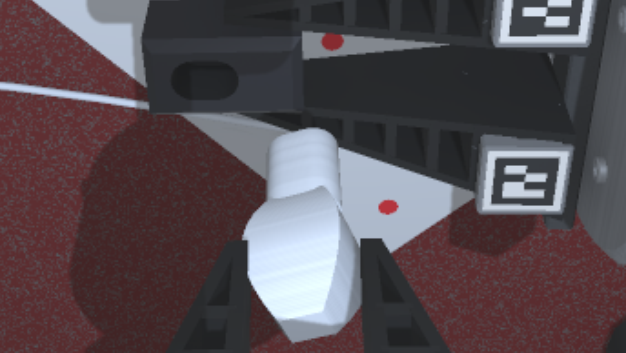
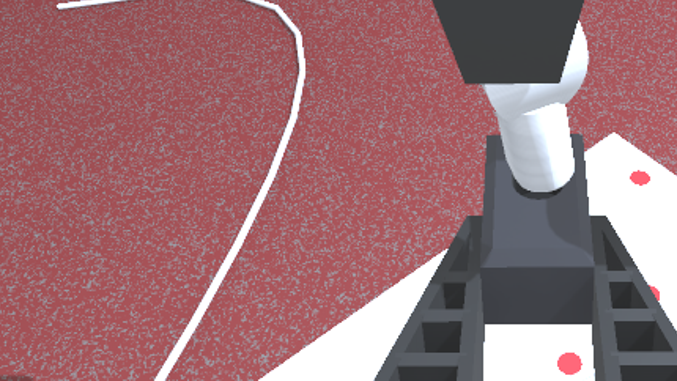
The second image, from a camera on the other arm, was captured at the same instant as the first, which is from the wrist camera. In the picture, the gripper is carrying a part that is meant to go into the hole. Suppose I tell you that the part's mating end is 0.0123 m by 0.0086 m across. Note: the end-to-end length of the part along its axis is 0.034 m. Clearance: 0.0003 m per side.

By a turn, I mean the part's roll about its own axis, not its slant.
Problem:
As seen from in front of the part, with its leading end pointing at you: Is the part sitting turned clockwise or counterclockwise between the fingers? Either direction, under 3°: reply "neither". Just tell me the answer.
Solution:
Clockwise
